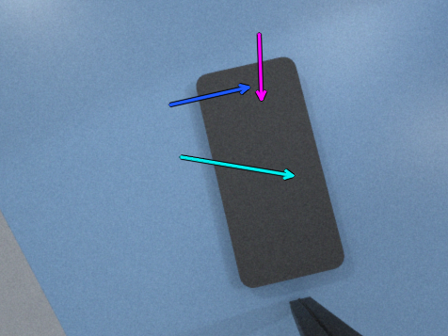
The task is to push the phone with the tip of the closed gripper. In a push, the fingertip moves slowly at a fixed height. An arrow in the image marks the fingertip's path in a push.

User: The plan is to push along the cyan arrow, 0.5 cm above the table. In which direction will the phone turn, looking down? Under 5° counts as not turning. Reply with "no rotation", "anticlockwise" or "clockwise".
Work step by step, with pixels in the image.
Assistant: The push goes from (181, 157) to (292, 175).
In the image, it goes mostly right.
The center of mass is at (267, 169).
The push's line passes through the center of mass.
Pushing right, through the center of mass, slides it with almost no turn.
Answer: no rotation
